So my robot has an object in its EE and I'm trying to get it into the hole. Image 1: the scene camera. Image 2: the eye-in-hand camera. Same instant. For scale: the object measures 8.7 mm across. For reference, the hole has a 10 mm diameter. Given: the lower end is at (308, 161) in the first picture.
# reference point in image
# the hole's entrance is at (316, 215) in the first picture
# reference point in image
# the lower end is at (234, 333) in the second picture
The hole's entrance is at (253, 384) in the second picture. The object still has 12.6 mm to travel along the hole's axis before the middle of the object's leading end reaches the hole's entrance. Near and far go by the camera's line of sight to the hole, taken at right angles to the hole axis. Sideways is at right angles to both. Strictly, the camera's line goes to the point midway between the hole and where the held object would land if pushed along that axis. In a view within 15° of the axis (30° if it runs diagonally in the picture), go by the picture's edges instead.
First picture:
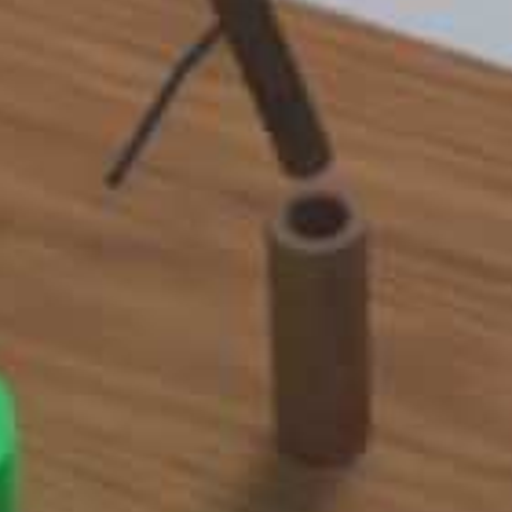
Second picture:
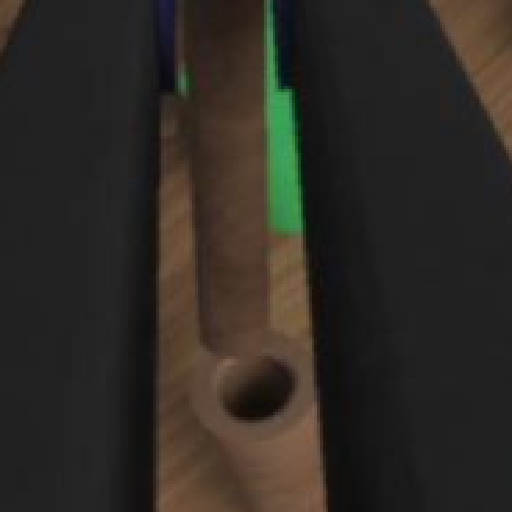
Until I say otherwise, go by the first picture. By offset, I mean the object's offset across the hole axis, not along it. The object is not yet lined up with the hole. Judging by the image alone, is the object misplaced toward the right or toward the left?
Toward the left

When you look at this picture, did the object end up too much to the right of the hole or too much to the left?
left

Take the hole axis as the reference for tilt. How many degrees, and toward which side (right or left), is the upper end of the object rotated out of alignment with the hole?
17° to the left

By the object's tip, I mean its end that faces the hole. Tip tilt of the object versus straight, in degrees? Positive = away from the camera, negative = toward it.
-4°

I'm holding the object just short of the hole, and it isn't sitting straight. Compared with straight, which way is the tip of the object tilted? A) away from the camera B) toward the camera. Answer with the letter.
B
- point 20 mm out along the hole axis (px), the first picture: (313, 126)
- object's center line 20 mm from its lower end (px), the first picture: (269, 69)
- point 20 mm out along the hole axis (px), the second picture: (222, 312)
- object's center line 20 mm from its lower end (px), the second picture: (230, 215)
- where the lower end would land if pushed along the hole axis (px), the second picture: (253, 377)
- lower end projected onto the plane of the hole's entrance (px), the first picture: (310, 217)
